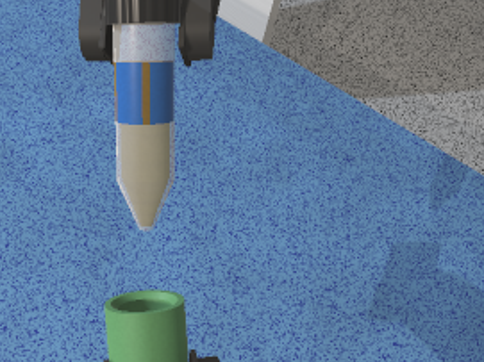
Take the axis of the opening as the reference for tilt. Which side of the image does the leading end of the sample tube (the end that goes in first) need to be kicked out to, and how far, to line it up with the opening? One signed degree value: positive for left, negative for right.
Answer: -3°
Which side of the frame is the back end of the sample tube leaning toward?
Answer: Right
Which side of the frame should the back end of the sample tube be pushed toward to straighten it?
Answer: Left
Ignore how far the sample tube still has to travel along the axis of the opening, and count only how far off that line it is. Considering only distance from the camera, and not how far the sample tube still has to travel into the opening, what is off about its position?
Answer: It is too close to the camera
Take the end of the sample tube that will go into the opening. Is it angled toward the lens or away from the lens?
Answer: Away from the lens
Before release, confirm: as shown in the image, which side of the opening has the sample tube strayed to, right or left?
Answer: Right
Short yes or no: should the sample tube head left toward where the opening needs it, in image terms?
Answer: Yes
